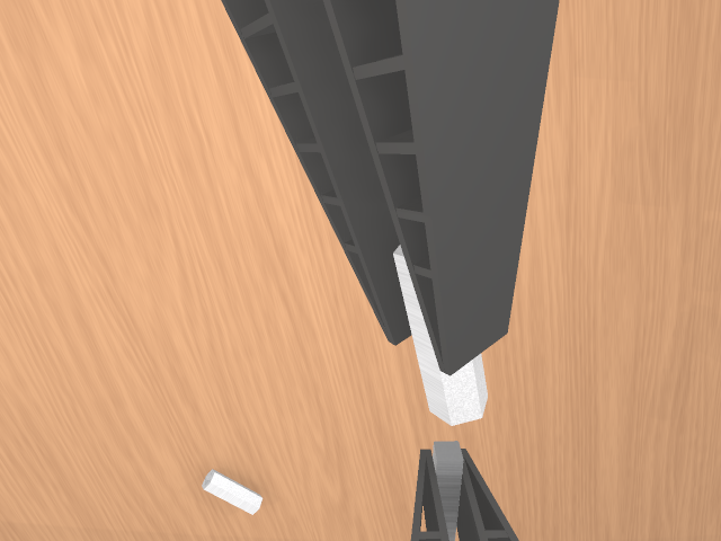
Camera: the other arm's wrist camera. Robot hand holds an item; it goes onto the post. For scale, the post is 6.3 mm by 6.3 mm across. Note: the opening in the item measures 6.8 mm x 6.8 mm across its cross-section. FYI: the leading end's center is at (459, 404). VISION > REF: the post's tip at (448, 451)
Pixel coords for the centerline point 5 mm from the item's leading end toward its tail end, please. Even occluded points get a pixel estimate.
(455, 388)

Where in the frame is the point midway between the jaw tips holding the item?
(445, 337)

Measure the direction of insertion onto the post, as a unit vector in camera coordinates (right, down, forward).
[0.02, 0.91, 0.42]

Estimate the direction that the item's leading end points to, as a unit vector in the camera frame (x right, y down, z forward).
[0.24, 0.88, 0.41]

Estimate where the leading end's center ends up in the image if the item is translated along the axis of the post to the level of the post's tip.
(455, 442)

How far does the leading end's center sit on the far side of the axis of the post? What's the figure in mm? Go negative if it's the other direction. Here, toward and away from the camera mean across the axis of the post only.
3.0

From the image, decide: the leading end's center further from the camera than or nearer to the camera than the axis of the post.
Further

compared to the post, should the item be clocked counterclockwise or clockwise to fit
clockwise

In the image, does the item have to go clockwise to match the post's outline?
Yes.

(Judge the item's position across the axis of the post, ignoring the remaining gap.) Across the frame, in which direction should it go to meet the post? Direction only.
left

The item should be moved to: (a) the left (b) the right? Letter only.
a

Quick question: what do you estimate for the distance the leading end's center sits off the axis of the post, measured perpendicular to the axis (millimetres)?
3.4 mm
